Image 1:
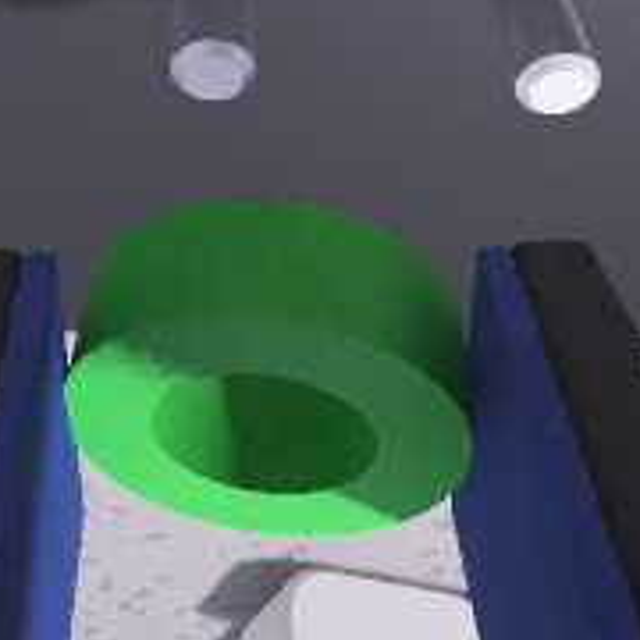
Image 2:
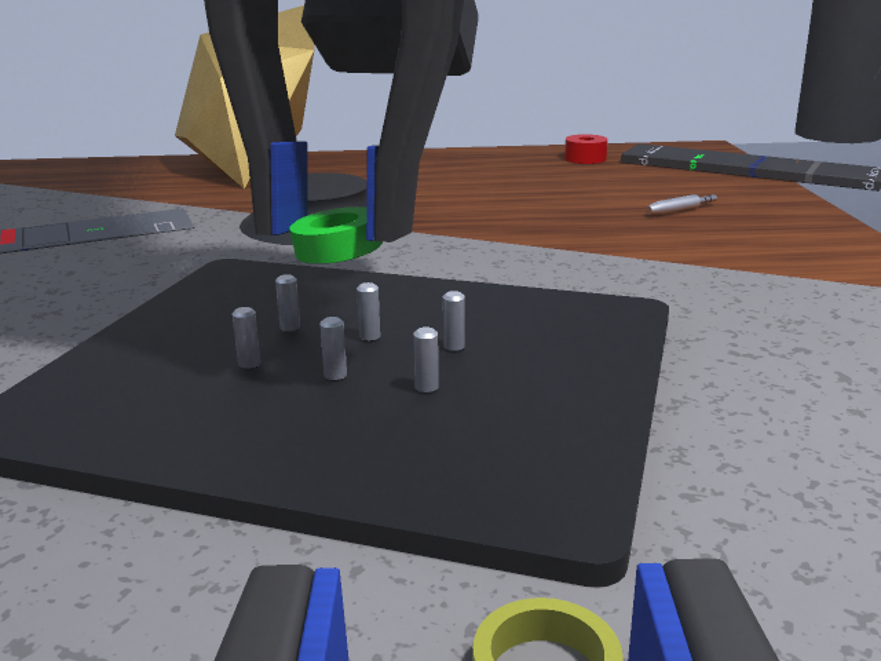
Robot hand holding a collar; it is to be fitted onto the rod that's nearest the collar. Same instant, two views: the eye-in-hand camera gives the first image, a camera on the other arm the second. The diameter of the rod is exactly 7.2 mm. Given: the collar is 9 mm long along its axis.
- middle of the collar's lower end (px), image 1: (273, 317)
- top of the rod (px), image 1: (212, 78)
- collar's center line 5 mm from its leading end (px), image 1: (267, 383)
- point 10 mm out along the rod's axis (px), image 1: (213, 167)
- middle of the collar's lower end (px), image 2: (339, 248)
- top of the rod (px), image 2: (331, 320)
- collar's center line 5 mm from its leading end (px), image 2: (336, 232)
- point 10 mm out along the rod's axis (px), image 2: (329, 289)
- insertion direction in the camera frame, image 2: [0.02, 0.91, 0.41]
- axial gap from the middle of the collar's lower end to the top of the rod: 23.3 mm
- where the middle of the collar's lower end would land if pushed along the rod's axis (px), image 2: (344, 321)
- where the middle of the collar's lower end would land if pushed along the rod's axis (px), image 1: (261, 82)
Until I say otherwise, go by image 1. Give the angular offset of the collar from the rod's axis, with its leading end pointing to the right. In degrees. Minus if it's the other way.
7
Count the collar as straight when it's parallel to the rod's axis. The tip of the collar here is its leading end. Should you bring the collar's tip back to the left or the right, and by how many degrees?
The left, 7°
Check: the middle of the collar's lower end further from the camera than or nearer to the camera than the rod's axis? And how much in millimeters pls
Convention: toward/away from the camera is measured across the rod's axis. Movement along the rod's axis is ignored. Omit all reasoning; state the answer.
0.6 mm further
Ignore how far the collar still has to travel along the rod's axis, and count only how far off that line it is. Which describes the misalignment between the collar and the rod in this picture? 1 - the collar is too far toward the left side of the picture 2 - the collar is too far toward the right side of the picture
2
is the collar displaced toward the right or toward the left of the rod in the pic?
toward the right
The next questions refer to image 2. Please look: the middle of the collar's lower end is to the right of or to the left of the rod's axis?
right
